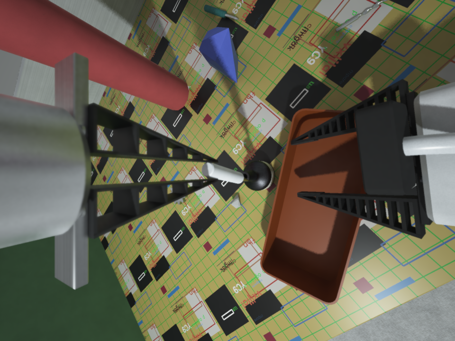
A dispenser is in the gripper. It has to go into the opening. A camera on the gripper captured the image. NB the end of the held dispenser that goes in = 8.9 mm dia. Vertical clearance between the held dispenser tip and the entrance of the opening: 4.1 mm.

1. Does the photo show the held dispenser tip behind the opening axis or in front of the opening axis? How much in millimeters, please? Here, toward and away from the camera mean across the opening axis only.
6.8 mm in front
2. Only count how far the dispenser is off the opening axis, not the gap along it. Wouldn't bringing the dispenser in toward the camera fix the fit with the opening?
No
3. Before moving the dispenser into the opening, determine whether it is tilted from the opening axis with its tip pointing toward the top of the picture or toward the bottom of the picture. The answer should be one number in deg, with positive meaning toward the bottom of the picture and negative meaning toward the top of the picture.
+9
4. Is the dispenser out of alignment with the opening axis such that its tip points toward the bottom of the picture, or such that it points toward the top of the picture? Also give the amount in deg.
9° down
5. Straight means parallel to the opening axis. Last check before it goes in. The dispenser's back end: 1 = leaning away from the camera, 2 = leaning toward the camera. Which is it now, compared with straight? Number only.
2
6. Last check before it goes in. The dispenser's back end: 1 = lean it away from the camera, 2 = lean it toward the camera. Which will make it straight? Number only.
1
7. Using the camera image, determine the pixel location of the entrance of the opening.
[244, 176]
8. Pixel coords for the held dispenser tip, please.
[247, 180]
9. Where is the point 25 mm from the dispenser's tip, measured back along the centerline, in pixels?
[240, 178]
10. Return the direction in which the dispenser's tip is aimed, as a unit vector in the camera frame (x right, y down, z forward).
[0.49, 0.15, 0.86]
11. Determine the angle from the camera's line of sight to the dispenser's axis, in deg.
24
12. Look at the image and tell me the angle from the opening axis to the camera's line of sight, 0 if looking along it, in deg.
25
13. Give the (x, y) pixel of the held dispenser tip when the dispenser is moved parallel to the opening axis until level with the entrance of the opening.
[249, 180]
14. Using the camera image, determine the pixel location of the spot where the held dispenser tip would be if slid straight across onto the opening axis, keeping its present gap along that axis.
[243, 176]
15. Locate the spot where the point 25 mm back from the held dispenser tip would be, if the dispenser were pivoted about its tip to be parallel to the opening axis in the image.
[240, 181]
